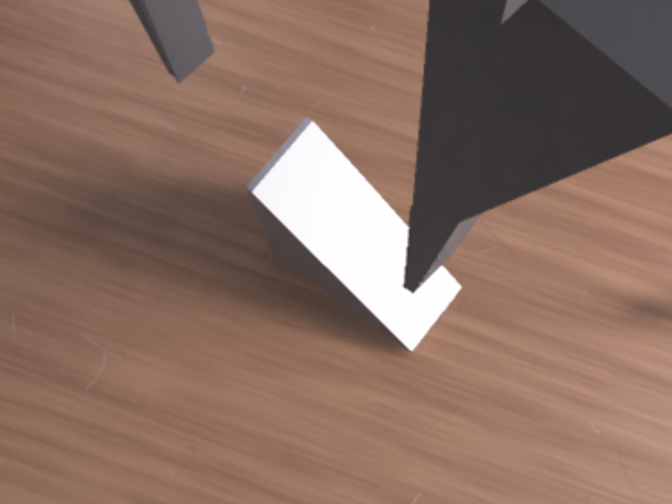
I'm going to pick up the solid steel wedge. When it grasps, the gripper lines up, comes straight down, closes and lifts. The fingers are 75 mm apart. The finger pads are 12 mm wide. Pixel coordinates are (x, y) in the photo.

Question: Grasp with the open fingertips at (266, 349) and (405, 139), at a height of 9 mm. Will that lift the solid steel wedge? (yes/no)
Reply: yes
